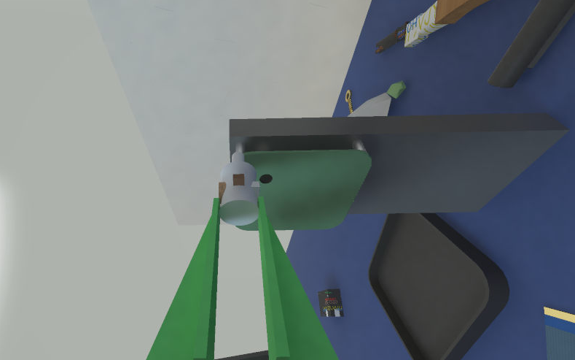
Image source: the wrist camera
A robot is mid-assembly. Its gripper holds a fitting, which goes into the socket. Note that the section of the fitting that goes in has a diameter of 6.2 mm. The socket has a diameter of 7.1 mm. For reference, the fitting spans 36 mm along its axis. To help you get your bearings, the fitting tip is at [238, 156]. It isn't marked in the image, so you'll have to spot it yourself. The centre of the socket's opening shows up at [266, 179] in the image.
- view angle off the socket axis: 44.2°
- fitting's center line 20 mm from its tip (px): [238, 185]
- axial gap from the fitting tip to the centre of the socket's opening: 0 mm
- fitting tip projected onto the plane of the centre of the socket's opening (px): [238, 156]
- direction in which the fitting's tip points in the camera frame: [-0.01, -0.79, 0.62]
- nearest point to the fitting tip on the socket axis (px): [266, 179]
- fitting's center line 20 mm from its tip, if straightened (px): [238, 185]

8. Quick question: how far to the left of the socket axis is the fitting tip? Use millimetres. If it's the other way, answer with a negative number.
14

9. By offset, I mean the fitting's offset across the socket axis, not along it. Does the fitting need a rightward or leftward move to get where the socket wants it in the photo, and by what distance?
Rightward, 14 mm

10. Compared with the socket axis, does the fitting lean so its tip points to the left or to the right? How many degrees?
0.0°

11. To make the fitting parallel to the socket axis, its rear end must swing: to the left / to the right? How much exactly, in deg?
0.0°
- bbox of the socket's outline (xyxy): [259, 174, 272, 183]
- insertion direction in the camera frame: [-0.01, -0.79, 0.62]
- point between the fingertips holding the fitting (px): [238, 201]

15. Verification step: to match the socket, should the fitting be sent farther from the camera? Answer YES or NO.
YES

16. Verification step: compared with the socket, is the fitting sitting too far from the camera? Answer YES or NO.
NO
